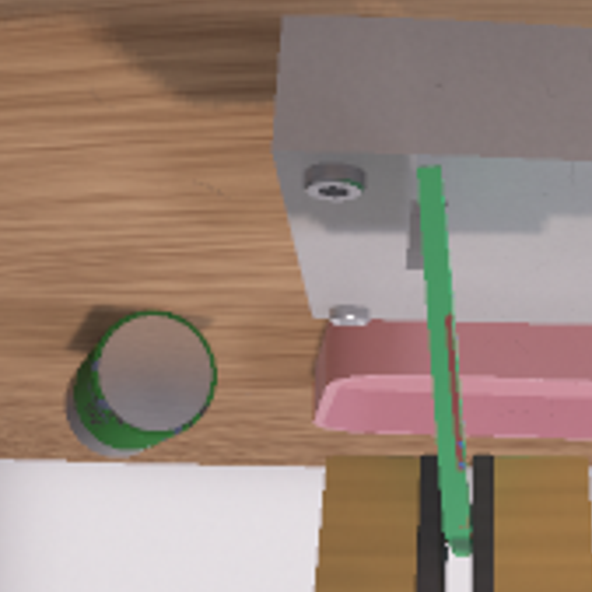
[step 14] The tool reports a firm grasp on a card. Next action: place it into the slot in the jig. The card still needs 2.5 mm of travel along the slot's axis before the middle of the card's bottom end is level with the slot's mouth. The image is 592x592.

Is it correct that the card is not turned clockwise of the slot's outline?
Yes
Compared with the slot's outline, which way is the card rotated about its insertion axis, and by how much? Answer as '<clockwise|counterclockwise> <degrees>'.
counterclockwise 6
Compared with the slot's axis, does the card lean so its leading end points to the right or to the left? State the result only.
Left
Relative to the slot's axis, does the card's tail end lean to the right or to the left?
Right
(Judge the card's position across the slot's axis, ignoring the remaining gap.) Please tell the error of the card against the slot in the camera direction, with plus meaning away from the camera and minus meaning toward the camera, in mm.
-15.4 mm
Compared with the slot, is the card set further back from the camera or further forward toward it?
Further forward
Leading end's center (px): [435, 216]
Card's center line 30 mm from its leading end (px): [459, 526]
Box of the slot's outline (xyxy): [405, 200, 446, 269]
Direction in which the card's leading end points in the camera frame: [-0.09, -0.96, 0.27]
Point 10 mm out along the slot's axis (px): [422, 326]
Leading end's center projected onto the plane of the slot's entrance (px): [435, 191]
